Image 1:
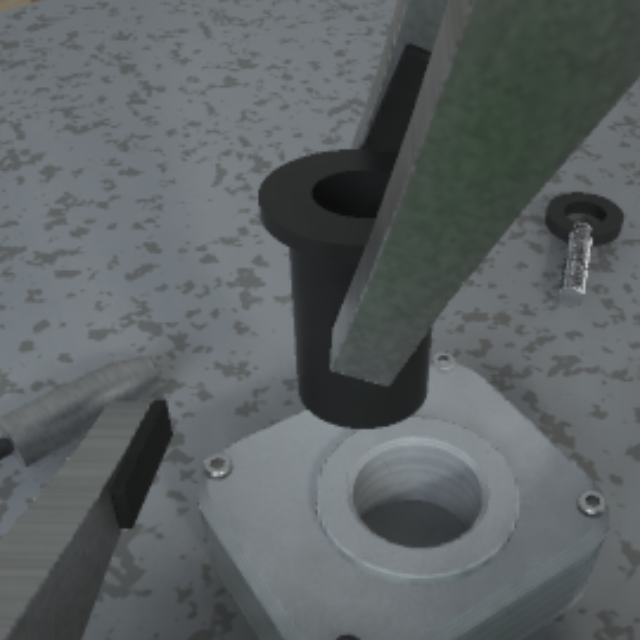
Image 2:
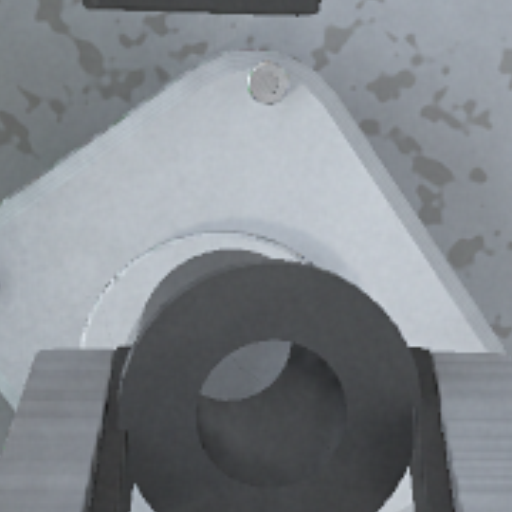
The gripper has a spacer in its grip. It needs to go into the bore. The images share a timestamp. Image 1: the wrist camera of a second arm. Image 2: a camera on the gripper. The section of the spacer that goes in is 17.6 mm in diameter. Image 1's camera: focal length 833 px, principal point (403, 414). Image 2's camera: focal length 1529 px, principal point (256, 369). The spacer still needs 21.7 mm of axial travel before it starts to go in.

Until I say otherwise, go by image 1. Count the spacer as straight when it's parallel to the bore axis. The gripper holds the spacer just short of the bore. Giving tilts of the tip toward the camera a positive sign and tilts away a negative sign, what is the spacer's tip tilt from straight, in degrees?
+5°
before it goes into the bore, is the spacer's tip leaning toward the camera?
yes
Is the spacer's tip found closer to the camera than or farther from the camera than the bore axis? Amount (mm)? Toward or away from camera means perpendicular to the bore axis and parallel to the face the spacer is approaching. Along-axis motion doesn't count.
0 mm
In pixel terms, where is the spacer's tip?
(363, 385)
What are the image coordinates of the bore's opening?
(418, 489)
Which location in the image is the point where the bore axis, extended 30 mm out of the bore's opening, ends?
(428, 342)
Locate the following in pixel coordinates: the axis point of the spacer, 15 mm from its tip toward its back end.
(363, 291)
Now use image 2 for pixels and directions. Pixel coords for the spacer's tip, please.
(230, 340)
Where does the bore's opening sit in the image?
(220, 375)
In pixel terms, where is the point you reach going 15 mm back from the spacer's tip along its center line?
(250, 376)
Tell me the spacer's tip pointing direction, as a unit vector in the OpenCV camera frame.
[-0.13, -0.22, 0.97]
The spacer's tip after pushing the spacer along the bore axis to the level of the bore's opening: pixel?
(224, 299)
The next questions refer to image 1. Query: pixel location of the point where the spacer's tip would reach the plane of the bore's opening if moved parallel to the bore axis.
(363, 486)
